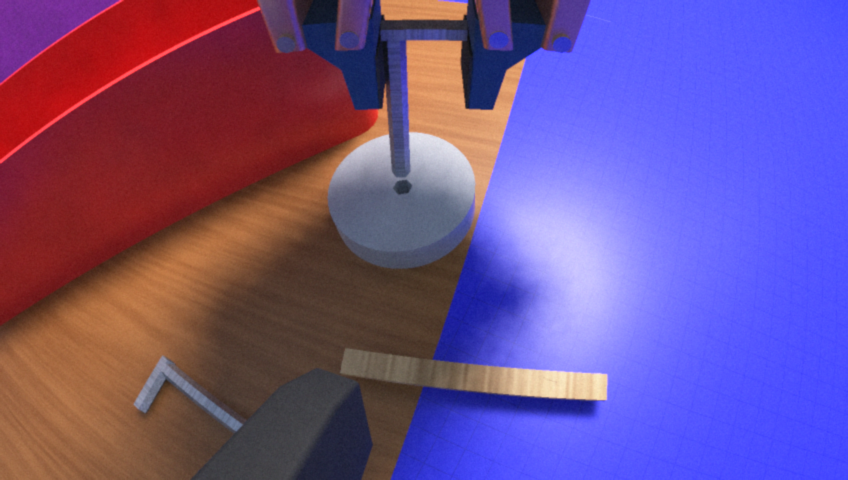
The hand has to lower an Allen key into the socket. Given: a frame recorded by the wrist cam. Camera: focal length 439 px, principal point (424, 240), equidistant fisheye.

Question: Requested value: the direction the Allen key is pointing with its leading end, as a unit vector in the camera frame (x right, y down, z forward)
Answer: [0.00, 0.58, 0.81]

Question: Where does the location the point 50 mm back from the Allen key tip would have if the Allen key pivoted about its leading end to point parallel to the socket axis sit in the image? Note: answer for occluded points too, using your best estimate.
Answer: (376, 52)

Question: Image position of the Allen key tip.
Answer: (401, 172)

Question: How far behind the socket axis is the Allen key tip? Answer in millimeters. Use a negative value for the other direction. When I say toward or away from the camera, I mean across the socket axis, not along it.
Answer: 1.3

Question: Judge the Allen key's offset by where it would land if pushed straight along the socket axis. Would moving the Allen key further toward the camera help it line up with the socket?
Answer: Yes

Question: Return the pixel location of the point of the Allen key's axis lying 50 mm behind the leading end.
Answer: (394, 42)

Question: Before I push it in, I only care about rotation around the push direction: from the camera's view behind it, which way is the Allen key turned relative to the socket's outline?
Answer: Clockwise

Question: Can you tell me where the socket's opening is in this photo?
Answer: (402, 187)

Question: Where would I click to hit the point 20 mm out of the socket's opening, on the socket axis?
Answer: (394, 148)

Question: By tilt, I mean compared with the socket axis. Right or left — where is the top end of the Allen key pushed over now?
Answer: It is pushed over to the right.

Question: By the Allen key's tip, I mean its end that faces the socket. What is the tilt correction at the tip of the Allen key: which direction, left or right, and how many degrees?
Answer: Right, 6°

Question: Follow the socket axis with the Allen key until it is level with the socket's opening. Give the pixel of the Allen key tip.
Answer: (403, 183)

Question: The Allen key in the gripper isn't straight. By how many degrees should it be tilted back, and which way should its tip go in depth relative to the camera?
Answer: 4°, tip away from the camera

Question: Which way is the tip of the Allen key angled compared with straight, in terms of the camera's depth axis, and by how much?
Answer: Toward the camera, 4°
